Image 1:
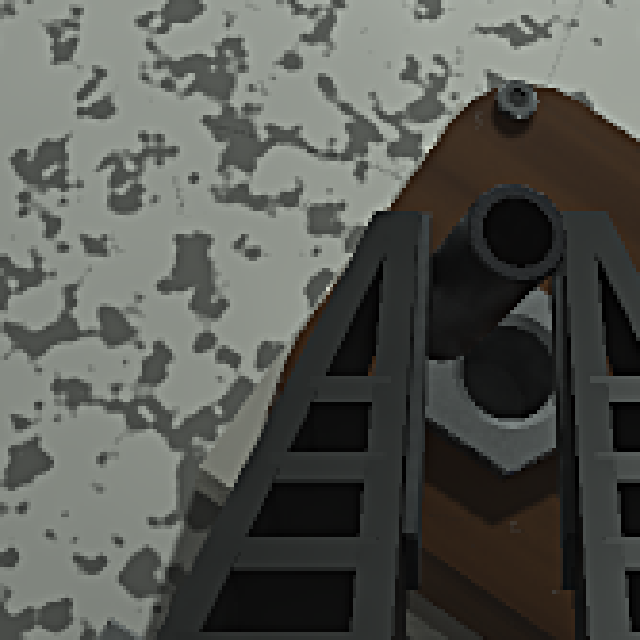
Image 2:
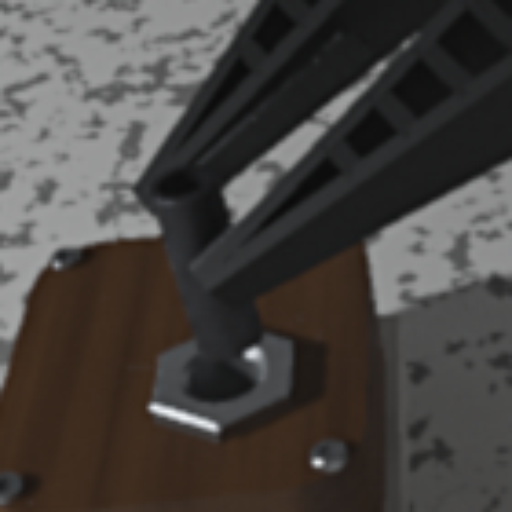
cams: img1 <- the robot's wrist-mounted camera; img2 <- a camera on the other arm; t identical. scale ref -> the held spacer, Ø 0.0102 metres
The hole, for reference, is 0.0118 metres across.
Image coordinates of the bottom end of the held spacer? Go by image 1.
(439, 317)
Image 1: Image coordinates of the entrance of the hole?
(511, 370)
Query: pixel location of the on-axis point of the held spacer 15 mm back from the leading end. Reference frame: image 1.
(477, 275)
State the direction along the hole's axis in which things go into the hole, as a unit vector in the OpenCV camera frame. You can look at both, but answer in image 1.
[-0.20, 0.39, 0.90]
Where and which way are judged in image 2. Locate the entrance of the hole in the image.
(223, 372)
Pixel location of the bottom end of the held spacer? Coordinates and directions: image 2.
(231, 339)
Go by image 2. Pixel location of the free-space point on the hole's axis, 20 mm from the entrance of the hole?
(201, 277)
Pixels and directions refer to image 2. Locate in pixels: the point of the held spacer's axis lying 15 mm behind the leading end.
(206, 259)
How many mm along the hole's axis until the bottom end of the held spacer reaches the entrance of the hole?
16.1 mm
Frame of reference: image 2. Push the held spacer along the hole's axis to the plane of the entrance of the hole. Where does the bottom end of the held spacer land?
(248, 415)
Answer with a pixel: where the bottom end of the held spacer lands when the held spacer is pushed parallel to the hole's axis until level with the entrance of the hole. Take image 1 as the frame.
(417, 352)
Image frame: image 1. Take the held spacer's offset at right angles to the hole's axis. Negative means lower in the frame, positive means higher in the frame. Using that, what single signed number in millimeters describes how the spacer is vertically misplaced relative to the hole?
+1.6 mm
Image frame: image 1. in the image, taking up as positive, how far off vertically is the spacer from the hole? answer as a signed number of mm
+1.6 mm
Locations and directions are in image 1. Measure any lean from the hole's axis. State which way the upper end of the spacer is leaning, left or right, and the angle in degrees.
Right, 6 degrees
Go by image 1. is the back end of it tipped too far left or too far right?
right
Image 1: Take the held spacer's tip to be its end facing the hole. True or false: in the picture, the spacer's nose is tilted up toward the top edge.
False
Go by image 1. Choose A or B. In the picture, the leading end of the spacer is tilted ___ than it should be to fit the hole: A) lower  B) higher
A
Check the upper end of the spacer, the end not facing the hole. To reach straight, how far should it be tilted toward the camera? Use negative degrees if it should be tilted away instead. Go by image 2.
5°
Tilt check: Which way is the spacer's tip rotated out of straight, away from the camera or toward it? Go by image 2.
The tip is rotated 5° toward the camera.
